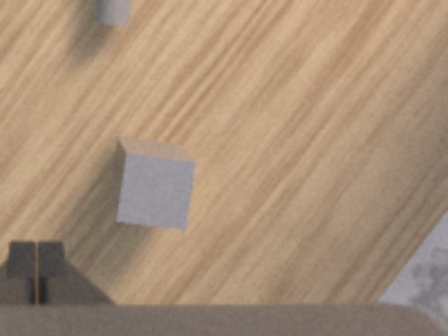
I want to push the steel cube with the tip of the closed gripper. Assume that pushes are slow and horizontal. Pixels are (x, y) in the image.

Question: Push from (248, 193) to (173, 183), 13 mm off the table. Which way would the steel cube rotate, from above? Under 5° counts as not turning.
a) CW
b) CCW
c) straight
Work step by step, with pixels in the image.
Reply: In the image, it goes mostly left.
The center of mass is at (150, 181).
The push's line passes through the center of mass.
Pushing left, through the center of mass, slides it with almost no turn.
Answer: c
